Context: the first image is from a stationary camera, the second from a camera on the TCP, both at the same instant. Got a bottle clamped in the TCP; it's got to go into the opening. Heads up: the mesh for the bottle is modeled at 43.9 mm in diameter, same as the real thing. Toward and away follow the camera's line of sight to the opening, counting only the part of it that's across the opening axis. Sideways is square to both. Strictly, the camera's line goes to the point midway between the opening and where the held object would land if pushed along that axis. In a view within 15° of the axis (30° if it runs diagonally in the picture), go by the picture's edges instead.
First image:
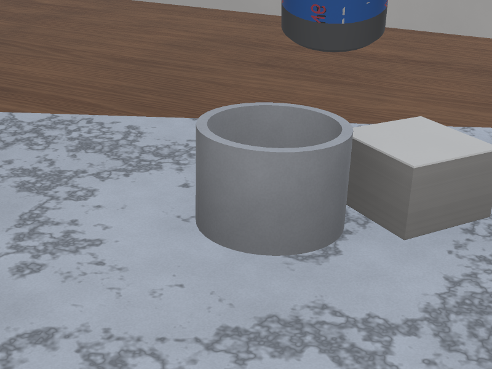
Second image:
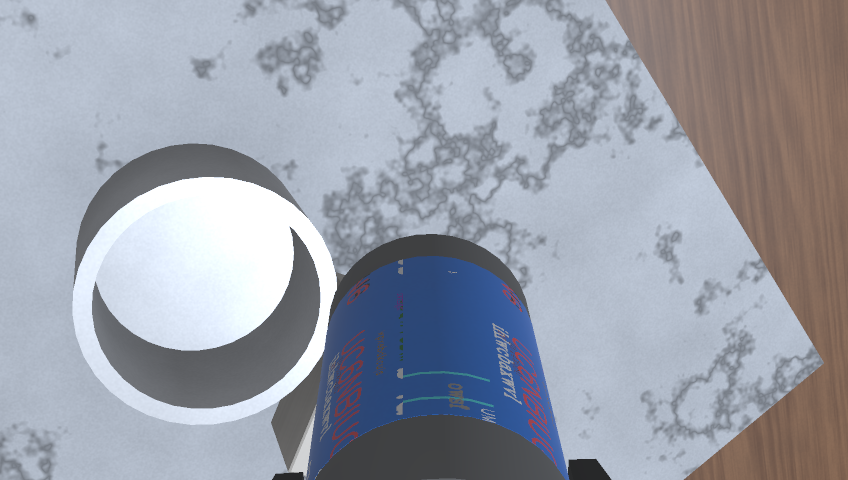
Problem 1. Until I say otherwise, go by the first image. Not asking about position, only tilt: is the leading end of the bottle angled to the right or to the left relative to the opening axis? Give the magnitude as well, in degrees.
Right, 2 deg

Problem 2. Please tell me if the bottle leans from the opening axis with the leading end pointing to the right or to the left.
Right

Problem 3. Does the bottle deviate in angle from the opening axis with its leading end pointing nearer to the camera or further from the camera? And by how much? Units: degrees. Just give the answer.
Further, 17 deg

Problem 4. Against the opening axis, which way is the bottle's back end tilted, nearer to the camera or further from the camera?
Nearer

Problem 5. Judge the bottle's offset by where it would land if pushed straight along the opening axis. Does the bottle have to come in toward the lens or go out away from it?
in

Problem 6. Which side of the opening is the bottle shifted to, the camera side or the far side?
The far side, 40 mm.

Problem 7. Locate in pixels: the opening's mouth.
(274, 124)

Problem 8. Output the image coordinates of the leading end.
(332, 29)

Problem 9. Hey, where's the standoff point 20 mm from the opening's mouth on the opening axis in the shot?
(276, 75)

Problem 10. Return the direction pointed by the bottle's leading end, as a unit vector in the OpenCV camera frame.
[0.03, 0.77, 0.63]

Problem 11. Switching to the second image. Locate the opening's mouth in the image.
(209, 304)

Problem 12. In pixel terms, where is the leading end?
(428, 322)

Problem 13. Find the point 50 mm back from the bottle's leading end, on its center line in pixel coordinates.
(435, 451)

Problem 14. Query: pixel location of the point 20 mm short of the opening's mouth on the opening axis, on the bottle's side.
(218, 334)

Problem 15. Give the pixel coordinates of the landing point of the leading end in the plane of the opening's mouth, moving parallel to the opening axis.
(393, 279)

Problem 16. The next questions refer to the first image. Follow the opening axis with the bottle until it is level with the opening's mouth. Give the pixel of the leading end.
(327, 99)

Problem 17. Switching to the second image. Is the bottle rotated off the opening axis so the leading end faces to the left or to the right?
Right

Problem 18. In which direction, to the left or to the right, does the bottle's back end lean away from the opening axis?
Left
